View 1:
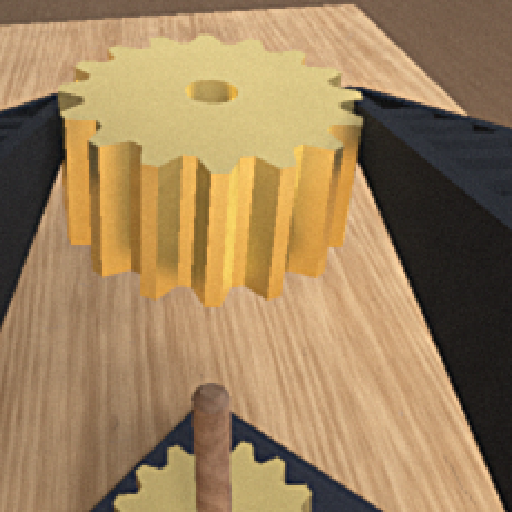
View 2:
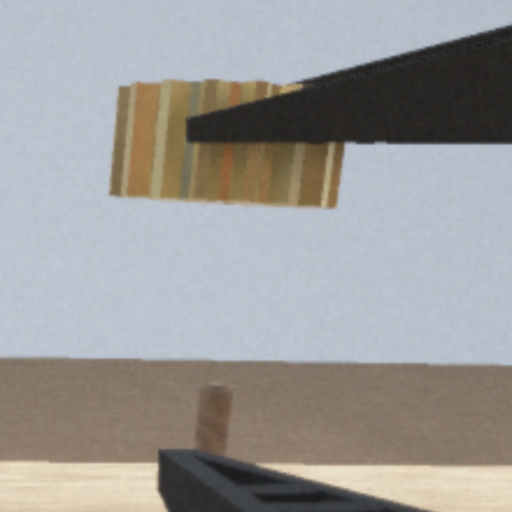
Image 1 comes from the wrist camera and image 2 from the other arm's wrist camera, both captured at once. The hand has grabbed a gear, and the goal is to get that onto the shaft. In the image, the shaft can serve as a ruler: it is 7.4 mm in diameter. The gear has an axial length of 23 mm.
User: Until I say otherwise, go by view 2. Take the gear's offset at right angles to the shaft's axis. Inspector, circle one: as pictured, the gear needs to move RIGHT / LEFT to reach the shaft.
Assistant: Right
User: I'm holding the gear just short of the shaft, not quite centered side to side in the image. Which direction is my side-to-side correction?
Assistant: Rightward.
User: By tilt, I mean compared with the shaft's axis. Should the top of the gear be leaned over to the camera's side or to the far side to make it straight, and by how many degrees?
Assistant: To the camera's side, 4 degrees.
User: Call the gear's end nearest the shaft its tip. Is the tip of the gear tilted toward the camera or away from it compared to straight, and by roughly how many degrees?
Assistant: Toward the camera, 4°
